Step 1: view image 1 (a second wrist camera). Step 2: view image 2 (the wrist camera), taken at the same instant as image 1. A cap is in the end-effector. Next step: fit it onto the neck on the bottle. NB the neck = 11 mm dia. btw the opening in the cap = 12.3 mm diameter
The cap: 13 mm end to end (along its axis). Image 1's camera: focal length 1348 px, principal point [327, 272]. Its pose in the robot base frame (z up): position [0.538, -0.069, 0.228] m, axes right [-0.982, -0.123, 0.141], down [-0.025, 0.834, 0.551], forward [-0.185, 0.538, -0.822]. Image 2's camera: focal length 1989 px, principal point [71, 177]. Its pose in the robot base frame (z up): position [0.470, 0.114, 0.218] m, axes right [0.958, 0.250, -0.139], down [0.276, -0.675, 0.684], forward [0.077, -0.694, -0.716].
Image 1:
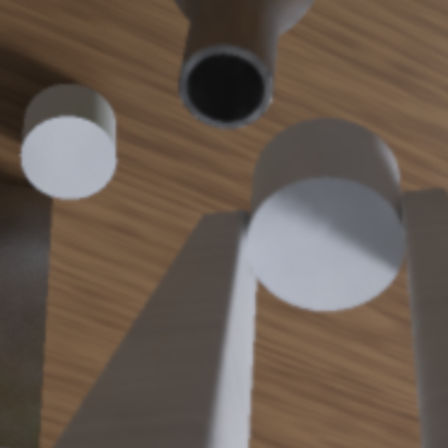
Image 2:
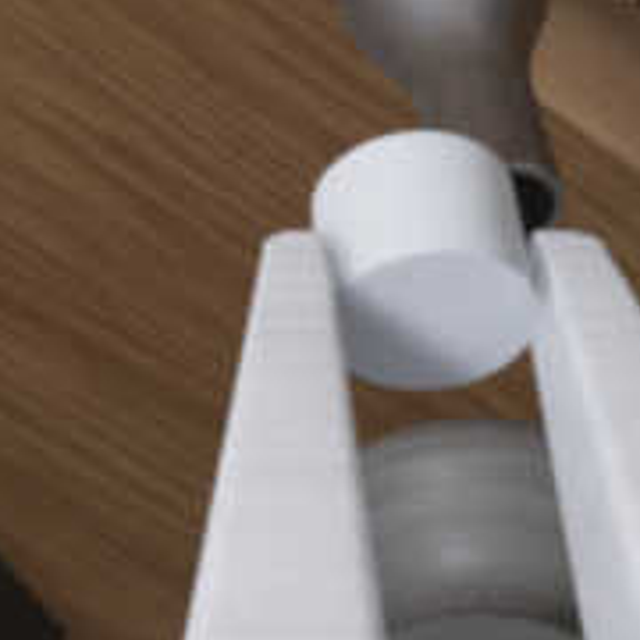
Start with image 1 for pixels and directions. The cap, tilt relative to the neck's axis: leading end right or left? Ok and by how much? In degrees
0 degrees

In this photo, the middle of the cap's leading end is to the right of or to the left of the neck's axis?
Right

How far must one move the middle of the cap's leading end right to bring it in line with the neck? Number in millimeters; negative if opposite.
-12

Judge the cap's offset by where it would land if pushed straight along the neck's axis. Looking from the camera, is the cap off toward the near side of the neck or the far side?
Far side

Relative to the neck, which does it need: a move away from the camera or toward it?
toward
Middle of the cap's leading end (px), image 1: [326, 182]
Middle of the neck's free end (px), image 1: [225, 88]
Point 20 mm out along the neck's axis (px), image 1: [211, 184]
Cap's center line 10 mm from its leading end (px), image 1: [326, 228]
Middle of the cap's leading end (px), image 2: [411, 201]
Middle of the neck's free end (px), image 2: [504, 210]
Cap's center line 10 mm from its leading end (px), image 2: [426, 290]
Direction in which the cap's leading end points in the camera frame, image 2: [0.00, -0.71, 0.71]
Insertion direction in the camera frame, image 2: [-0.02, -0.66, 0.75]
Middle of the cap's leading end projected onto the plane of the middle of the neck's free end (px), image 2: [397, 137]
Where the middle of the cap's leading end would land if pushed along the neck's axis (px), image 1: [327, 143]

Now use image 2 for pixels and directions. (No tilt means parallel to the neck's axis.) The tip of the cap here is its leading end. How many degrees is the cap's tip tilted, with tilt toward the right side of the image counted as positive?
2°

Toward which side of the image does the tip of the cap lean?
Right

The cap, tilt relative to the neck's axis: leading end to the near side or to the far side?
Near side

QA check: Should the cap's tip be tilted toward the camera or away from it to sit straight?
The tip should be tilted 3° away from the camera.

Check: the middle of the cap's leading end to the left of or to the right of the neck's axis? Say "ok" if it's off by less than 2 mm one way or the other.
Left
